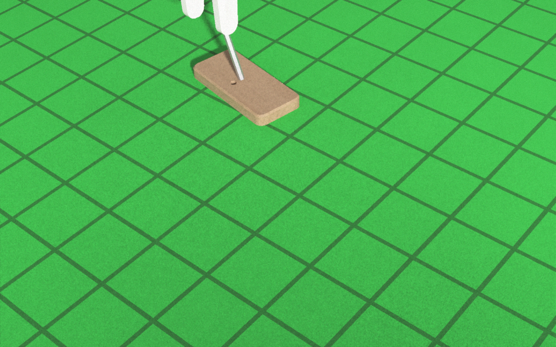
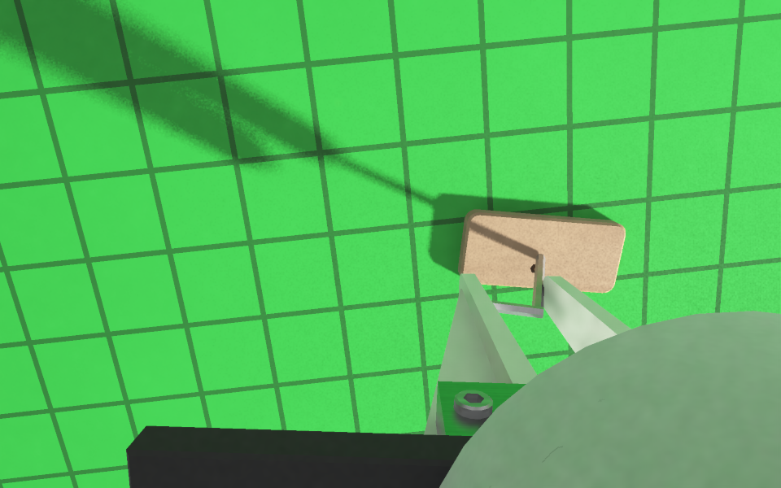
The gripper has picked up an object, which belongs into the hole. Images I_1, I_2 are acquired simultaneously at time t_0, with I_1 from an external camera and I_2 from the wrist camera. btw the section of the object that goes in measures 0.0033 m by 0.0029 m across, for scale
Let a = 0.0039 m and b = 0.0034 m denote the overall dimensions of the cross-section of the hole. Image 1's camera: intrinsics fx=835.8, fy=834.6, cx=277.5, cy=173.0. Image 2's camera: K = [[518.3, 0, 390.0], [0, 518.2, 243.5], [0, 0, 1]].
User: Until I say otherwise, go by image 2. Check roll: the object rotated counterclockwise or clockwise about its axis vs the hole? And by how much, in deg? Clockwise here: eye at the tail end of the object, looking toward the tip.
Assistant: Hard to tell from this view: somewhere between 16 deg clockwise and 12 deg counterclockwise. I'd look again from closer, or from another side.
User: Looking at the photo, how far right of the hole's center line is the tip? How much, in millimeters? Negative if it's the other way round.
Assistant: 1.6
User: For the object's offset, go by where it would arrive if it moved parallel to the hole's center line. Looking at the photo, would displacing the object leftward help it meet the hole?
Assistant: Yes
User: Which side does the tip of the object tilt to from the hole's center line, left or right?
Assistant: right
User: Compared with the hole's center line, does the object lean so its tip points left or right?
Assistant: right
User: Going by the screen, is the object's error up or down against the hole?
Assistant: The error is up on the screen.
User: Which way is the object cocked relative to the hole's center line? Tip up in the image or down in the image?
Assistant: up
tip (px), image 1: (241, 79)
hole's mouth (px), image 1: (233, 82)
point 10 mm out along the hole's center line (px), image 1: (232, 66)
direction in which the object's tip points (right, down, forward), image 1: [0.29, 0.83, 0.47]
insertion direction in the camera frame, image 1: [0.03, 0.75, 0.67]
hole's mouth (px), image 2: (535, 268)
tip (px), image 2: (540, 257)
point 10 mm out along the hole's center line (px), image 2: (544, 277)
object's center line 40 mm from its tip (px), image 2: (538, 300)
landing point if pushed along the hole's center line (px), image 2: (540, 256)
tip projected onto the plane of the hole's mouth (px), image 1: (241, 80)
